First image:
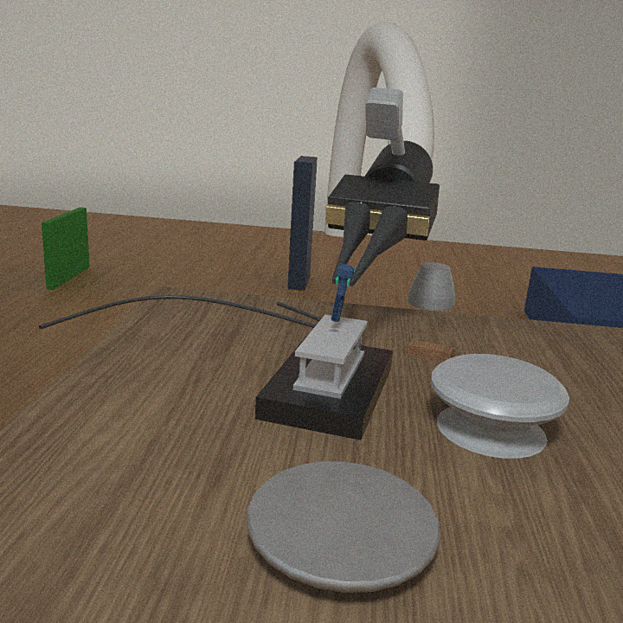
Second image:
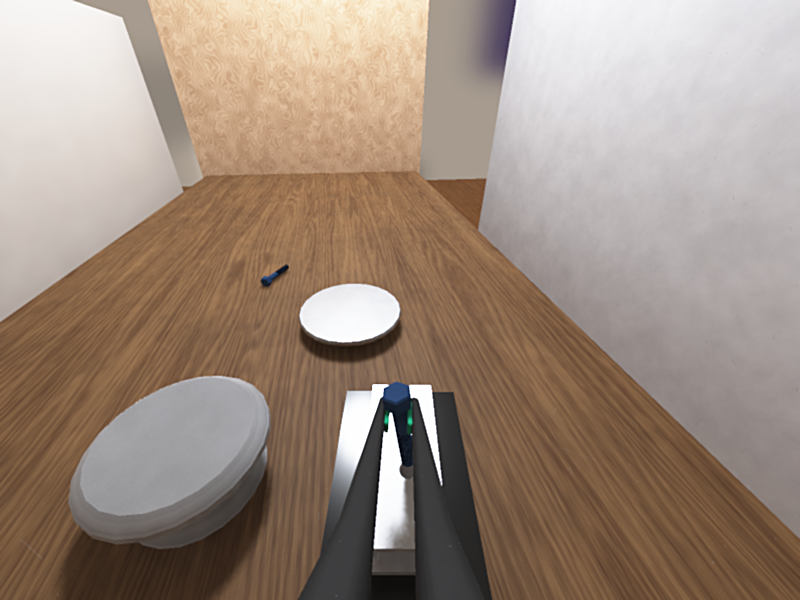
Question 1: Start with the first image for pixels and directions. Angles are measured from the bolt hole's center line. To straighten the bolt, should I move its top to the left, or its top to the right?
Top to the left

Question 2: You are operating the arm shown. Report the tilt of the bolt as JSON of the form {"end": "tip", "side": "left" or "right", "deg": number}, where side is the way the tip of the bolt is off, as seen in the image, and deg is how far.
{"end": "tip", "side": "left", "deg": 7}

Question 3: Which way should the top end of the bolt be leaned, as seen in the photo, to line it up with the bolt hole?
Left

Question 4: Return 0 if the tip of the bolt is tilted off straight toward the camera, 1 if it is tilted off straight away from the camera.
1

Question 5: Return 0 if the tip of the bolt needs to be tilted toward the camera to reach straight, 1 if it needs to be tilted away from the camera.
0

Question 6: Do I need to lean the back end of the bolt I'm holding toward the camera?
No.
